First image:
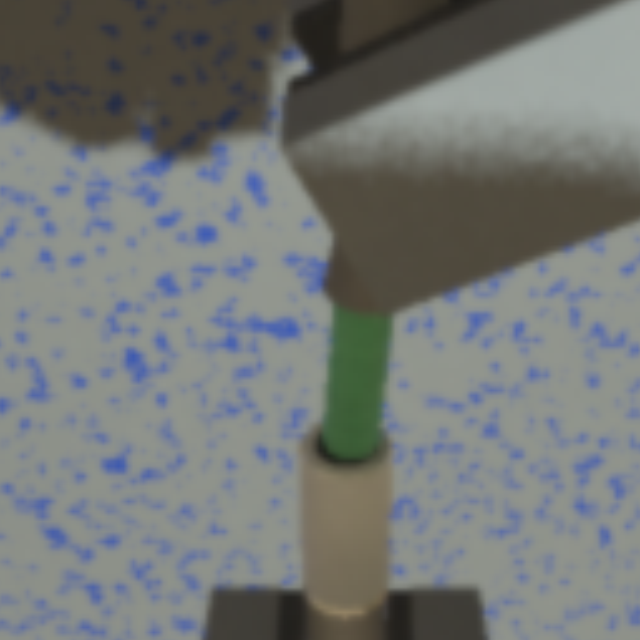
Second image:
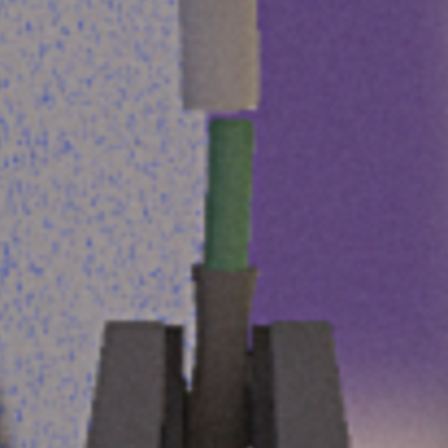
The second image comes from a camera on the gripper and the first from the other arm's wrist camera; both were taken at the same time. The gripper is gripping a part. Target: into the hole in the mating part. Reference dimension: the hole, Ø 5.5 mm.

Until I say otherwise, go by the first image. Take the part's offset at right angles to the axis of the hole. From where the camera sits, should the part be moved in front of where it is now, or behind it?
behind

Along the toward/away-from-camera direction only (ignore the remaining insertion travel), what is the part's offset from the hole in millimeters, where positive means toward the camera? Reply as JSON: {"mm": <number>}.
{"mm": 1.2}

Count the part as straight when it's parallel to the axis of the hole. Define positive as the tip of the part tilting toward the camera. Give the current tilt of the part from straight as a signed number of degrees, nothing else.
4.0

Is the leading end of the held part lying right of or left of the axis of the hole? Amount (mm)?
right, 0.3 mm
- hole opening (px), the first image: (346, 444)
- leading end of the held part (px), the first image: (350, 444)
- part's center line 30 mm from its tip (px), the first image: (383, 123)
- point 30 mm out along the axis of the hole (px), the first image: (347, 142)
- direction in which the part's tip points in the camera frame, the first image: [-0.07, 0.74, 0.67]
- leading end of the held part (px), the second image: (231, 118)
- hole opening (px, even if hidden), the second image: (220, 107)
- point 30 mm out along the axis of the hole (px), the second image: (227, 378)
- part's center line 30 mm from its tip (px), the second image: (219, 394)
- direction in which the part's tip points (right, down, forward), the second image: [0.04, -0.99, -0.14]
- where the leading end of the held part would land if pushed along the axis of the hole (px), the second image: (231, 107)
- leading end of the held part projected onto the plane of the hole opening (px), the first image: (350, 454)
